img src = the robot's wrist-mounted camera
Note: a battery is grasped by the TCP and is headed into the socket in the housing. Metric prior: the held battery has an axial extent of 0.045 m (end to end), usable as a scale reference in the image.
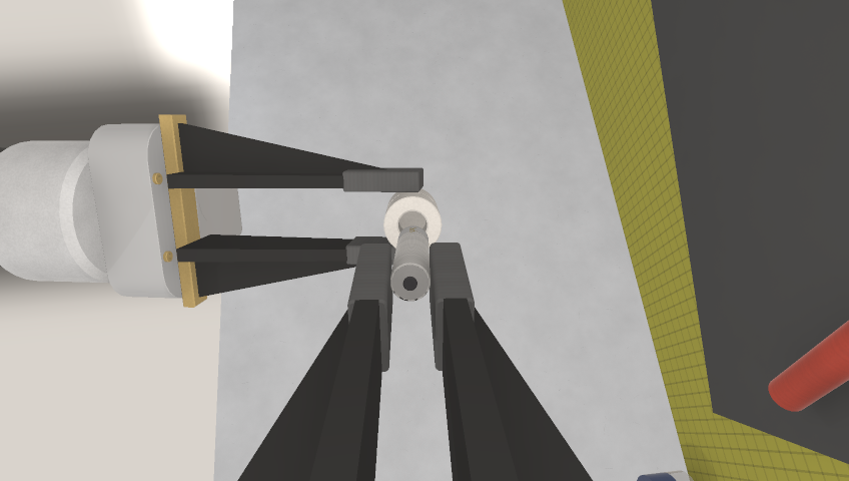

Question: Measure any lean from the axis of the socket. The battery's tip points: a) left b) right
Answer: b

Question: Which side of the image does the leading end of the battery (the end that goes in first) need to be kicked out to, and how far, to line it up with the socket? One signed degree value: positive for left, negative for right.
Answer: 1.6°
